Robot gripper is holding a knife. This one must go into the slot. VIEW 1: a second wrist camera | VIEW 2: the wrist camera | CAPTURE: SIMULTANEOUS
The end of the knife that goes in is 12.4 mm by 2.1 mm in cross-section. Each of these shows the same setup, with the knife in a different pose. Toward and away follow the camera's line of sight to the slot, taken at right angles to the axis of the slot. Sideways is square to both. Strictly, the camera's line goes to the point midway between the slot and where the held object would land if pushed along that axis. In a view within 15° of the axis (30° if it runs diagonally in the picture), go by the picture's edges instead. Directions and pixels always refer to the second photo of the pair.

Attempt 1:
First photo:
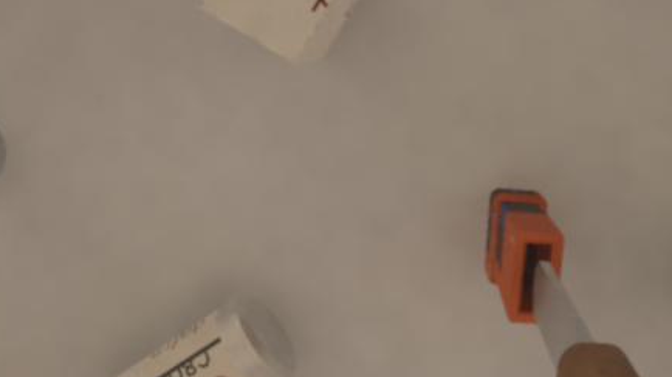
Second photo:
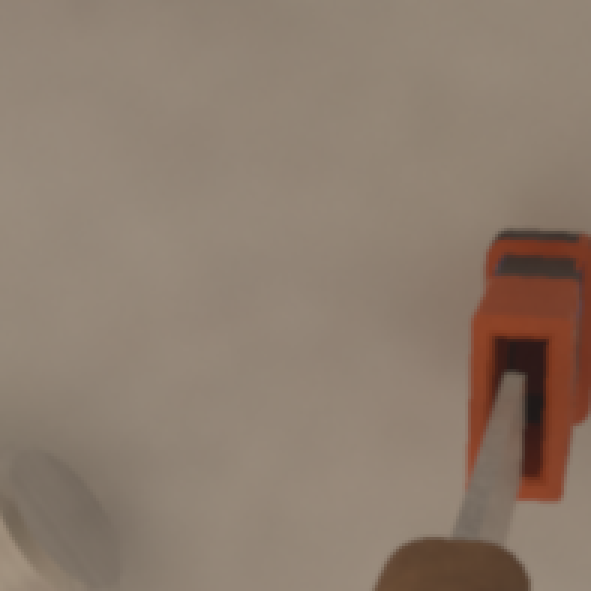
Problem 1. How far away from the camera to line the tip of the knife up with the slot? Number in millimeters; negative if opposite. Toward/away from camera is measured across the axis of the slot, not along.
0

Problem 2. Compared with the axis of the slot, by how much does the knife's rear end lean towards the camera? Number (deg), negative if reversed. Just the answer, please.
0

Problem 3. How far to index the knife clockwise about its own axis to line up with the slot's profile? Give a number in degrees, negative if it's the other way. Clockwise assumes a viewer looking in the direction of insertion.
0

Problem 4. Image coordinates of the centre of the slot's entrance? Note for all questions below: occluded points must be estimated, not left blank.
[517, 409]

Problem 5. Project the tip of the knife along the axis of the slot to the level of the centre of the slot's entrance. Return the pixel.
[518, 409]

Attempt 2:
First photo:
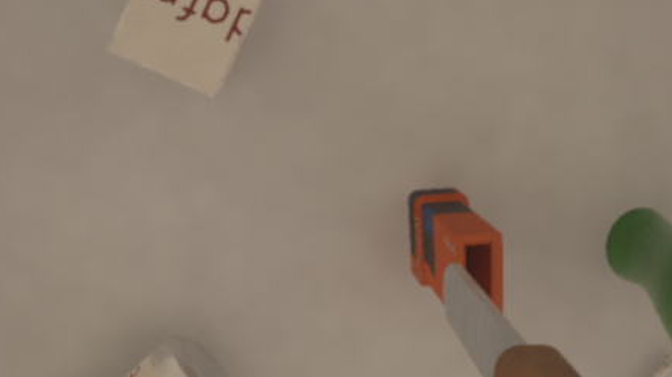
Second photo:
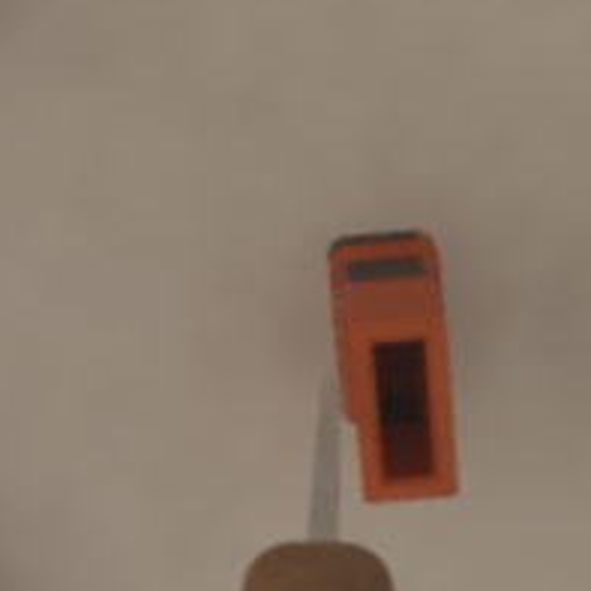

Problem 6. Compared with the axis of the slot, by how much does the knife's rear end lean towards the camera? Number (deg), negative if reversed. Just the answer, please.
1

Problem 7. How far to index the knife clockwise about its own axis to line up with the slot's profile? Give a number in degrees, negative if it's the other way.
-6

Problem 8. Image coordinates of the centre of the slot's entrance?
[404, 412]

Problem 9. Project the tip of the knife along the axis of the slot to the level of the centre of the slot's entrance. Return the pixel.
[332, 413]

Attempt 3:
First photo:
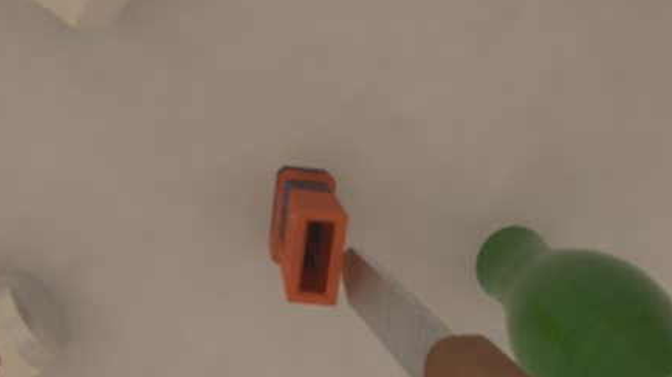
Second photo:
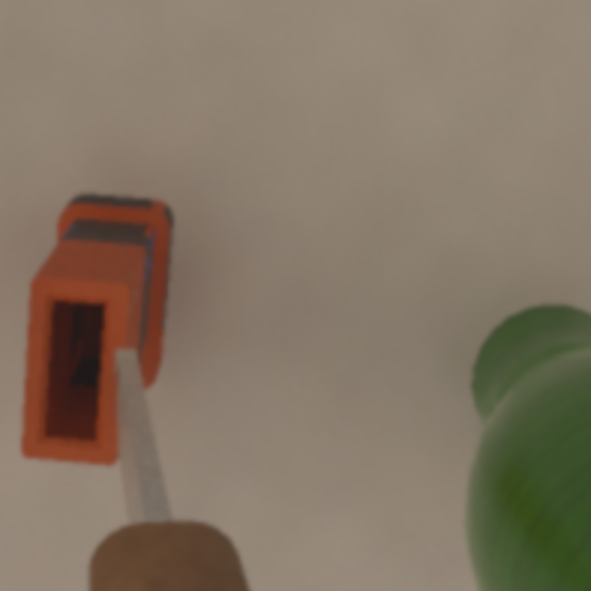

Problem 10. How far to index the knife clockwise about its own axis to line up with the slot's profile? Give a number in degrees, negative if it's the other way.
6

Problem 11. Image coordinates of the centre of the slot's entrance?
[74, 372]

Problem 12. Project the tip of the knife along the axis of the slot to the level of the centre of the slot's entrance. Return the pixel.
[124, 380]
